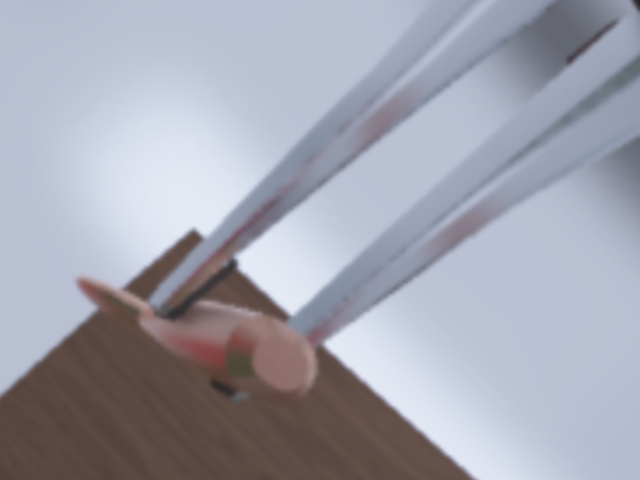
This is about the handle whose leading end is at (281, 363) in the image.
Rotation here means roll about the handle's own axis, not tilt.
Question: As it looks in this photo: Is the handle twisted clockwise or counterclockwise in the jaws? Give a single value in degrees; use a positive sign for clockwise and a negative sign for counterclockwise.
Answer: -18
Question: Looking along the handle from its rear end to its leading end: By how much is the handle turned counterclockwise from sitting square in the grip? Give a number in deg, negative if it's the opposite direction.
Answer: -18
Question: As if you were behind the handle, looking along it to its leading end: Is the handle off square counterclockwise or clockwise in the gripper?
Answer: clockwise
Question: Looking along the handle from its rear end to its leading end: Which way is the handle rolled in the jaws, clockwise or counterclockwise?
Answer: clockwise
